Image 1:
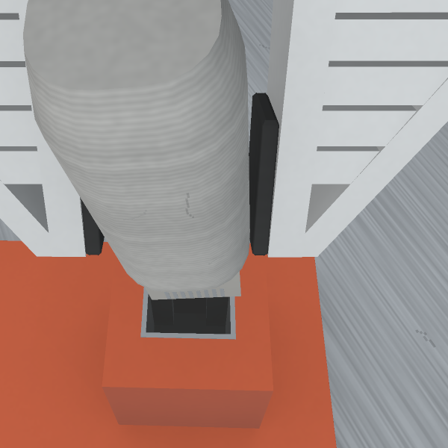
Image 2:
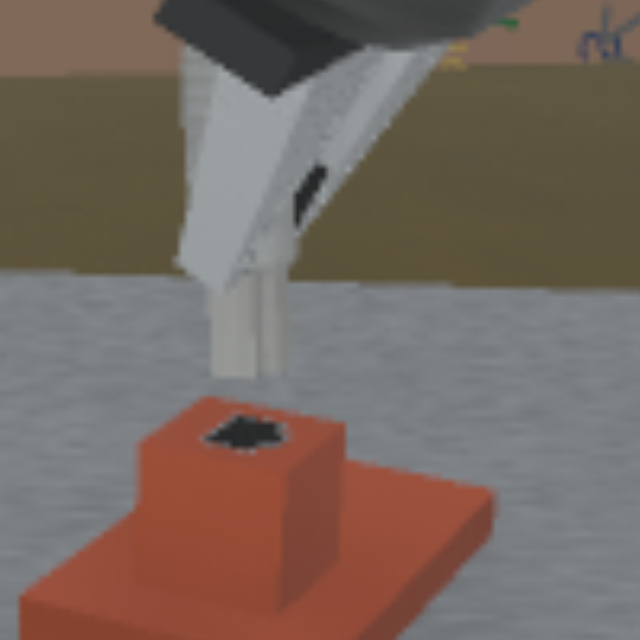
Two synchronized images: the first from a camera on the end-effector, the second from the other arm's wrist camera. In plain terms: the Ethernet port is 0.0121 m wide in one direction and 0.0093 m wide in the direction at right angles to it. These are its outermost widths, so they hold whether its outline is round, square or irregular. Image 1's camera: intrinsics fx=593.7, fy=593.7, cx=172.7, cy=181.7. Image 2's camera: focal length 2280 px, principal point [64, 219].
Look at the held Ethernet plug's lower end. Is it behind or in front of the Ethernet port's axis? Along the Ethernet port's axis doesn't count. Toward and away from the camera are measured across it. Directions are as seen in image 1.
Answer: behind
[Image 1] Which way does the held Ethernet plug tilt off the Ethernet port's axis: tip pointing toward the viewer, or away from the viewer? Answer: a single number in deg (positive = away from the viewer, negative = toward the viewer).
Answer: 8.3
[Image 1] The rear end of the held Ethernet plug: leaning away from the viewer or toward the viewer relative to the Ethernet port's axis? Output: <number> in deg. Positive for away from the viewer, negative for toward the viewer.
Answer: -8.3
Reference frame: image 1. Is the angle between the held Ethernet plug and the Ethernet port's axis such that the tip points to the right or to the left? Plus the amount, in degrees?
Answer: 5.1° right
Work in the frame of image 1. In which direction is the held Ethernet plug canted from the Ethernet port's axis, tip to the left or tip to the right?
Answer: right
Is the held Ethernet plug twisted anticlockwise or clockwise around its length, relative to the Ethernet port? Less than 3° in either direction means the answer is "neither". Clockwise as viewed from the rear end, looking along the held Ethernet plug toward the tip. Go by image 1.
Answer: neither
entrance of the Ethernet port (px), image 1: [188, 310]
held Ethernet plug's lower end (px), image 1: [195, 274]
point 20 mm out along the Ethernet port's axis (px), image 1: [187, 242]
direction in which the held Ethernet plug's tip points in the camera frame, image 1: [0.12, 0.45, 0.89]
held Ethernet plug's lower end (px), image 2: [250, 371]
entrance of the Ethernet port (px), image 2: [243, 433]
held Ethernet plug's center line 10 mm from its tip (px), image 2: [246, 301]
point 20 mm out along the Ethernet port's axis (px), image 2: [250, 300]
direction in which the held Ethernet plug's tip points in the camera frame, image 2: [0.06, 0.99, 0.12]
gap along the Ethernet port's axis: 10 mm
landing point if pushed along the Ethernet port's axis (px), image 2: [246, 436]
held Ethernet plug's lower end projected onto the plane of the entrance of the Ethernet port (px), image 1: [195, 304]
